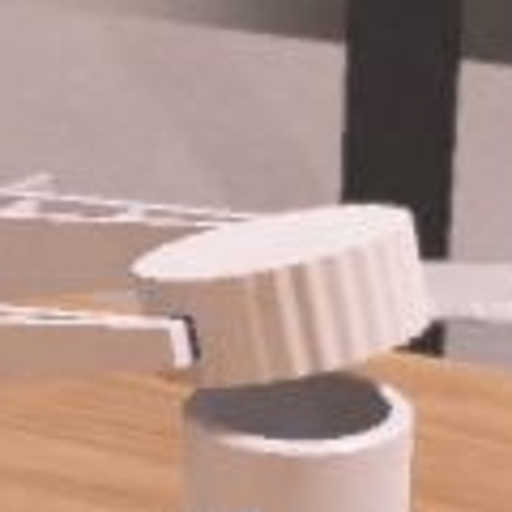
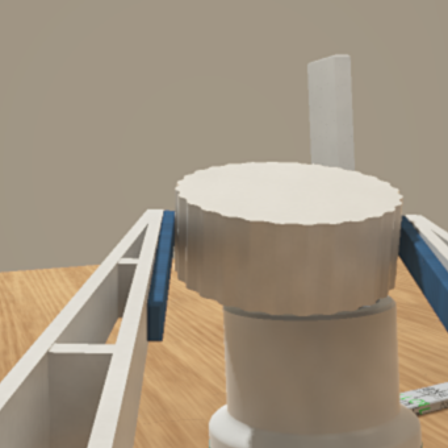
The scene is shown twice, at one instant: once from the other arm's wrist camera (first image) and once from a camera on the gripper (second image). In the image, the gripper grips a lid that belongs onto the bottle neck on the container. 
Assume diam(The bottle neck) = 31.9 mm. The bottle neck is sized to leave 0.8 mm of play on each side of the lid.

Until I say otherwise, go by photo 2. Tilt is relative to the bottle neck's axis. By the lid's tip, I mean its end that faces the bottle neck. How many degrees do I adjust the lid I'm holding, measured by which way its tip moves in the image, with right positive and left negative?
5°

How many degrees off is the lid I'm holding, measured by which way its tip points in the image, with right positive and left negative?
-5°

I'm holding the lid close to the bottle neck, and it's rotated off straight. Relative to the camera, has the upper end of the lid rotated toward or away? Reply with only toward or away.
toward

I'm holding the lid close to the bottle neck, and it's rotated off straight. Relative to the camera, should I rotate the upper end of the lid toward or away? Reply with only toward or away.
away

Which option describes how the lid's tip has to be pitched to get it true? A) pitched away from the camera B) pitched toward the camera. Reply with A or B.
B

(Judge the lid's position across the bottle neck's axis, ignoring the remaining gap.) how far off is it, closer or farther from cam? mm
closer, 5.7 mm

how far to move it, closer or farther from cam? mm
farther, 5.7 mm

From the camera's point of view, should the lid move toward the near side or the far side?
Toward the far side.

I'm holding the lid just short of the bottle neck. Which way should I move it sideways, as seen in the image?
Right.

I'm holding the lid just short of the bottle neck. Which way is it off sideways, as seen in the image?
Left.

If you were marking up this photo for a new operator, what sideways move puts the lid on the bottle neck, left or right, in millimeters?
Right, 4.2 mm
